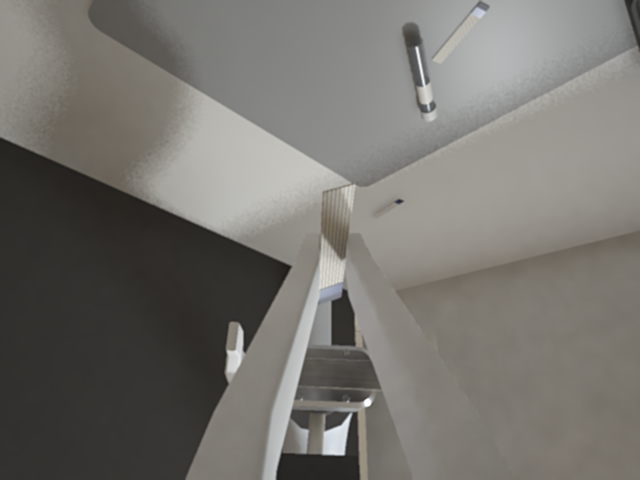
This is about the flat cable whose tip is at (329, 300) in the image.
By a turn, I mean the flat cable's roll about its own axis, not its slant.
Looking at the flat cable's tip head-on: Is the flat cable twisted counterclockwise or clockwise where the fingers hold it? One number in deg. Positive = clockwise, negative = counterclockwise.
23.5
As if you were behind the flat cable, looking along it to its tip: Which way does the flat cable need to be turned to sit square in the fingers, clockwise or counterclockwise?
clockwise
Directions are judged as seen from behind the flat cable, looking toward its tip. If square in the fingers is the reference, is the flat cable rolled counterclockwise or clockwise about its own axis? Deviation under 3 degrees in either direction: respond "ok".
counterclockwise
